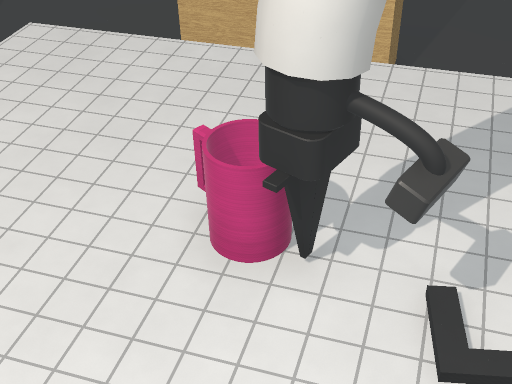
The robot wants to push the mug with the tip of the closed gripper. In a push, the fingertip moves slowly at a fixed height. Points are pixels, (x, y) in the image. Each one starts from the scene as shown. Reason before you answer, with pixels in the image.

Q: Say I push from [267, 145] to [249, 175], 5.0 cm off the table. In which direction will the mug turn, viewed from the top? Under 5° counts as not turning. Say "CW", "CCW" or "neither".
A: Center of mass: [244, 192]
Looking along the push, its line passes 0.1 cm left of the center of mass.
That leaves almost no lever to turn it.
Answer: neither

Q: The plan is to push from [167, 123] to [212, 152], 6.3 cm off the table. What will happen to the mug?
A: Center of mass: [244, 192]
Looking along the push, its line passes 0.1 cm right of the center of mass.
That leaves almost no lever to turn it.
Answer: It slides along with almost no turn.

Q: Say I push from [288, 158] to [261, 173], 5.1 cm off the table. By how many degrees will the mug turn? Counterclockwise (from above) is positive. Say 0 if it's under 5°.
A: Center of mass: [244, 192]
Looking along the push, its line passes 0.1 cm left of the center of mass.
That leaves almost no lever to turn it.
Answer: 0
